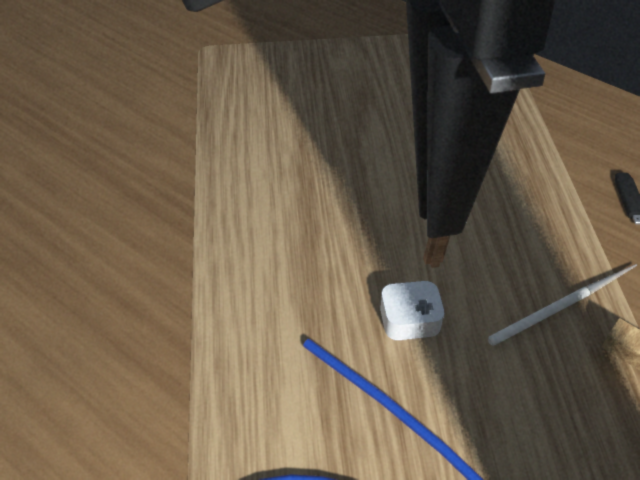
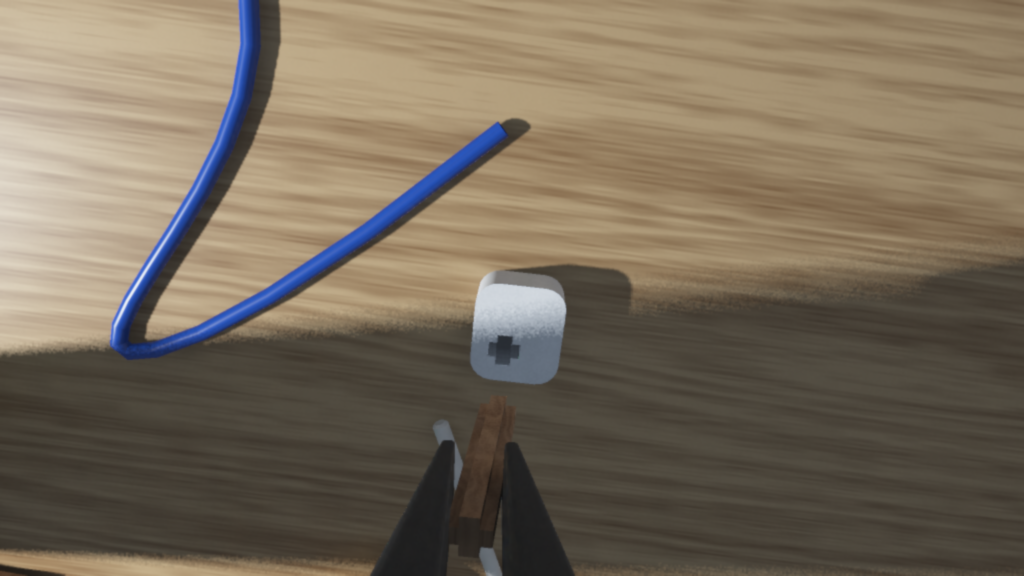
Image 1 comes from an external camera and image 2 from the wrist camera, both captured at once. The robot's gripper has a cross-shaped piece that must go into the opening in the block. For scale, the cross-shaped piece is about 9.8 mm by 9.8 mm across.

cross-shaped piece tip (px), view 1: (432, 260)
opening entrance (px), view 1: (424, 306)
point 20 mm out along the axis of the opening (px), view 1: (428, 286)
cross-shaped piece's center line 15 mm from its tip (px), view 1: (437, 243)
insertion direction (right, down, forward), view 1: [0.00, 0.65, 0.76]
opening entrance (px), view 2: (503, 350)
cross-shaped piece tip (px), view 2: (498, 411)
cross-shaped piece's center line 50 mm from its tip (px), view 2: (471, 528)
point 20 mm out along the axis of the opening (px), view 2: (501, 375)
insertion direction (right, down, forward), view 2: [0.02, -0.31, 0.95]
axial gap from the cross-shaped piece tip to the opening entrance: 44.2 mm
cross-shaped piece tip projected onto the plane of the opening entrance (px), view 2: (504, 350)
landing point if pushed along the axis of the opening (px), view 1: (424, 306)
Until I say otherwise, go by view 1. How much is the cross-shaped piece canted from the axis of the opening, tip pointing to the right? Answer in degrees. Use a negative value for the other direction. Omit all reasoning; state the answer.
-3
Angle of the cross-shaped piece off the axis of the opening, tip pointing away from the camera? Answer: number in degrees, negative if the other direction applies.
3
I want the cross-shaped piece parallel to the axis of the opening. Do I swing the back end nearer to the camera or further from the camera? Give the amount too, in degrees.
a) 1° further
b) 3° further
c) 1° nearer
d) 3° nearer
b
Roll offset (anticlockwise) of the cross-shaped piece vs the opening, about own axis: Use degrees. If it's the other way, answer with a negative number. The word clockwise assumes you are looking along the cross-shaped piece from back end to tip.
3
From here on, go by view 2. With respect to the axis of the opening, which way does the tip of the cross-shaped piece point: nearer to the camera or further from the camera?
nearer
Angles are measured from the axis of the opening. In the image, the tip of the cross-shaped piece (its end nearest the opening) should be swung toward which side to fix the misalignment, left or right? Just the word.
left
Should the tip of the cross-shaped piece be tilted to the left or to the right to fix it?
The tip should be tilted to the left.
